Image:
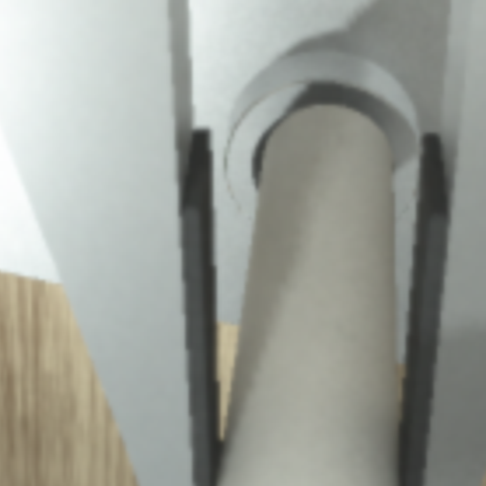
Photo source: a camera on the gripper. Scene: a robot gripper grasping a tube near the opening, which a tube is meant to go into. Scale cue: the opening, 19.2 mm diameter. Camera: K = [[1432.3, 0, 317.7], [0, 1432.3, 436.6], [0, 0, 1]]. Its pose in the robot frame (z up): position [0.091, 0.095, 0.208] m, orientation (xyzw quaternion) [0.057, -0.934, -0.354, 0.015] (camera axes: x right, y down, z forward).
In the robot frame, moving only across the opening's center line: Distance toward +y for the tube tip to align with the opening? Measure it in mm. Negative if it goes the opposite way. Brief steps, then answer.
Move to the right ≈ -0.7 mm, along [-0.99, -0.11, 0.00]
Move further from the camera ≈ 3.3 mm, along [-0.11, 0.99, 0.00]
y: -0.7 × -0.11 + 3.3 × 0.99 = 3.3 mm
Final answer: 3.3
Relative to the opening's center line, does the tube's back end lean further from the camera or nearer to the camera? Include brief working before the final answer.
If it were straight, the tube would be seen about 31° from end-on
It's seen about 27° from end-on
Its back end leans 31 - 27 = 4° nearer to the camera, so its tip points further from the camera
Final answer: Nearer
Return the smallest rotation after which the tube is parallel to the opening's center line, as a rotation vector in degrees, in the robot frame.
[-4, -2, 0]
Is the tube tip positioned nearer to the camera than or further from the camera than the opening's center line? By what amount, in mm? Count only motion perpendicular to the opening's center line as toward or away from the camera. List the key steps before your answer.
Tip at (328, 166), opening at (322, 169)
Gap along the axis ≈ 4.7 mm
Pushed straight in, it lands at (328, 147)
Its miss has a component of 22.1 px nearer to the camera
Scale that way ≈ 6.61 px/mm
Offset = 22.1 / 6.61 = 3.3 mm
Final answer: Nearer, 3.3 mm
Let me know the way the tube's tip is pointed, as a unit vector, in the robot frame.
[-0.03, 0.07, -1.00]
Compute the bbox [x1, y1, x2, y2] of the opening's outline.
[251, 105, 394, 229]
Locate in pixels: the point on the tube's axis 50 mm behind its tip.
(314, 389)
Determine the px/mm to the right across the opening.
7.5
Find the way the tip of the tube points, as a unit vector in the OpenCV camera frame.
[0.03, -0.60, 0.80]
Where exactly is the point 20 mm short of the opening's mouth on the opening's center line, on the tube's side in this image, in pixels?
(321, 254)
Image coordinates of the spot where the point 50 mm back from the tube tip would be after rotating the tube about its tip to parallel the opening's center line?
(325, 417)
